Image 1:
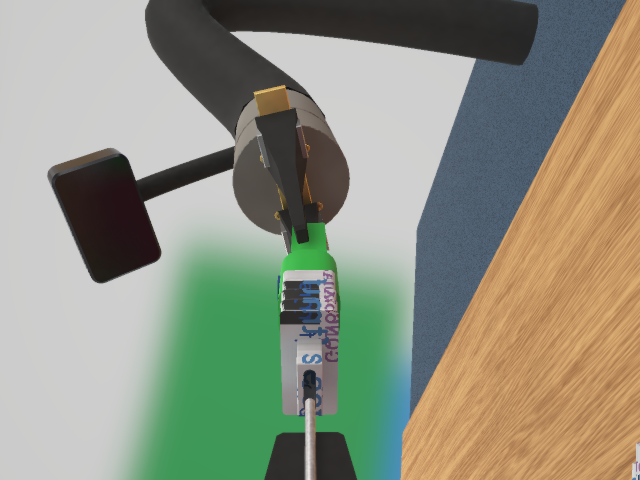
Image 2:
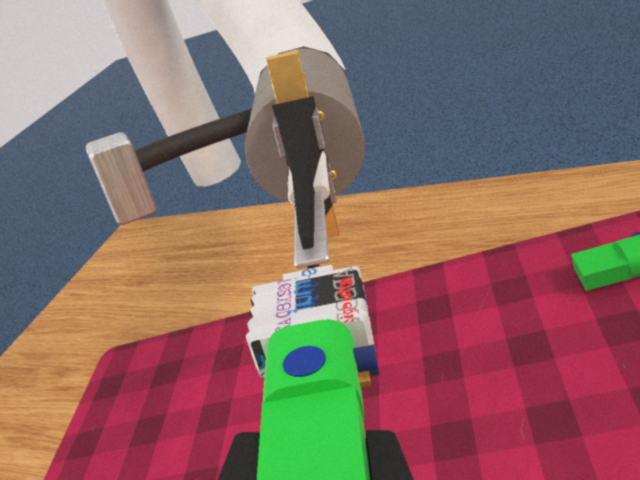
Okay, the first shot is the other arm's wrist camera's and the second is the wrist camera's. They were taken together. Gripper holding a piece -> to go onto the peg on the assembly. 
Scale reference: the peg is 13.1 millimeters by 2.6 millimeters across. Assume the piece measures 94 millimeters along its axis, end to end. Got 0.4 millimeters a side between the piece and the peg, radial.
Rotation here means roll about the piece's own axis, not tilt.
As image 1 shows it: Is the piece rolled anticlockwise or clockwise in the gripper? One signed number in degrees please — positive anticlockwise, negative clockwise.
-11.8
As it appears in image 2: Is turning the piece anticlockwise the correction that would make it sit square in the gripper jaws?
no
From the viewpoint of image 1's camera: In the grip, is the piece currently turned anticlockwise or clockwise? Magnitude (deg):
11.8 deg clockwise
